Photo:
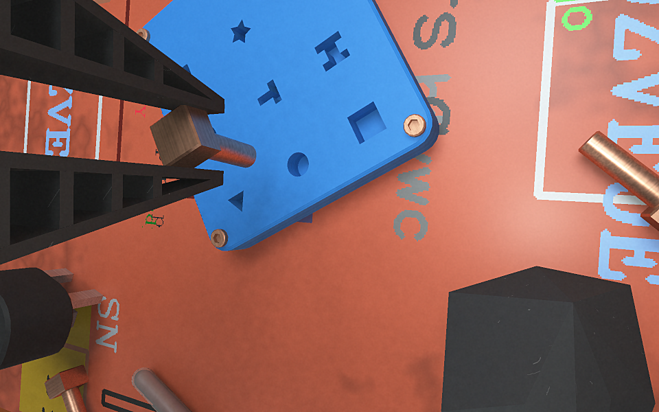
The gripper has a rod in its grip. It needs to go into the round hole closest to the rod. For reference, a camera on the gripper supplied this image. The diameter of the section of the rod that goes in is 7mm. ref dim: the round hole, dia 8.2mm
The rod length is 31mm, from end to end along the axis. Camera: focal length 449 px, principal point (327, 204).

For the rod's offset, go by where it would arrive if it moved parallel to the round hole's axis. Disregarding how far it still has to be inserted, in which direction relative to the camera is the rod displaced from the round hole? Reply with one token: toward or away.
away

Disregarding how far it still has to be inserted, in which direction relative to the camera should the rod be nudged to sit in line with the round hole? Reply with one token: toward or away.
toward

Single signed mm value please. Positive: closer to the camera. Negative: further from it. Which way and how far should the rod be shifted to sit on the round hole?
5.9

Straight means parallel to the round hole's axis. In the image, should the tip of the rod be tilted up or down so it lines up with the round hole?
up

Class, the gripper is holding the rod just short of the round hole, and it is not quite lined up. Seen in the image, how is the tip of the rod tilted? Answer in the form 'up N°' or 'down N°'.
down 2.5°
